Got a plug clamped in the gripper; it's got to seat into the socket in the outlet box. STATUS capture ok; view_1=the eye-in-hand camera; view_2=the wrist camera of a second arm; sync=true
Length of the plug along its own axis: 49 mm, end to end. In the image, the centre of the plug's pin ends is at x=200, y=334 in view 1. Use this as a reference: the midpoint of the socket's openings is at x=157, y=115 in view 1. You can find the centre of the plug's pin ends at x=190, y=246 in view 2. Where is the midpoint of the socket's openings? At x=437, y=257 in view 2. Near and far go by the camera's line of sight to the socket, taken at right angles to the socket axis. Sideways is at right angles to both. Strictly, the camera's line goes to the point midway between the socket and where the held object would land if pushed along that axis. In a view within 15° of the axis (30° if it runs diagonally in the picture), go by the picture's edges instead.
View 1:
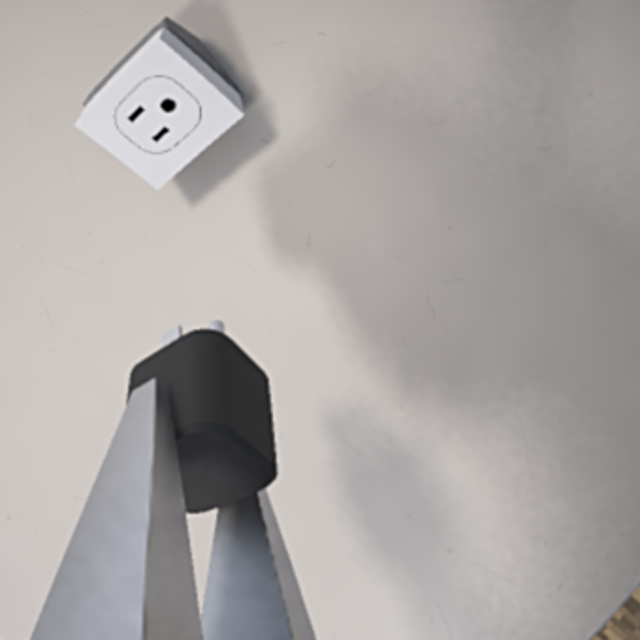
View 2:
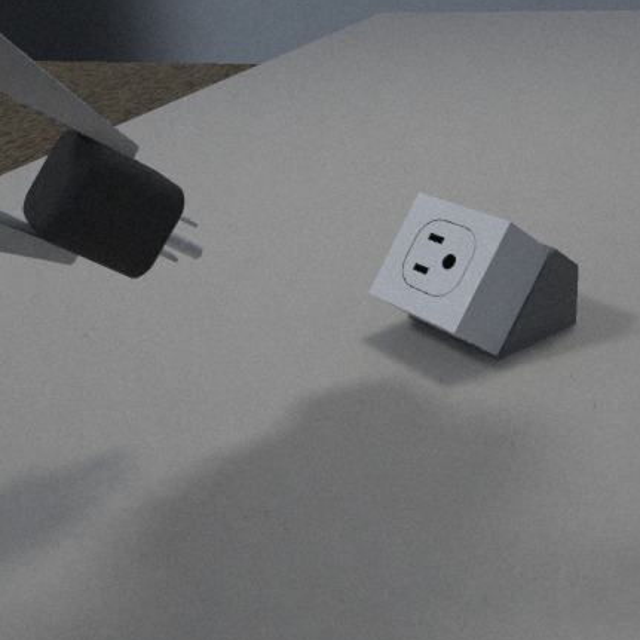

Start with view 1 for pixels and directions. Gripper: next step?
Twist the plug 5.8° counterclockwise, as seen from its rear end. Move the plug 20 mm left and 33 mm closer to the camera. Then push it straight in.
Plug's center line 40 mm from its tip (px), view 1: x=199, y=445
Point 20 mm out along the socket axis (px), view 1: x=153, y=133
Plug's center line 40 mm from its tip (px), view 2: x=84, y=194
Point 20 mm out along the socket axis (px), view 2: x=404, y=236
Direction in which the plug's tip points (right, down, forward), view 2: [0.67, 0.35, 0.65]
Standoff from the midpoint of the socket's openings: 90 mm
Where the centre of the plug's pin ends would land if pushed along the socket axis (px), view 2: x=371, y=333
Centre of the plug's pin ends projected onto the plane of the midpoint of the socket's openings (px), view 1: x=201, y=193
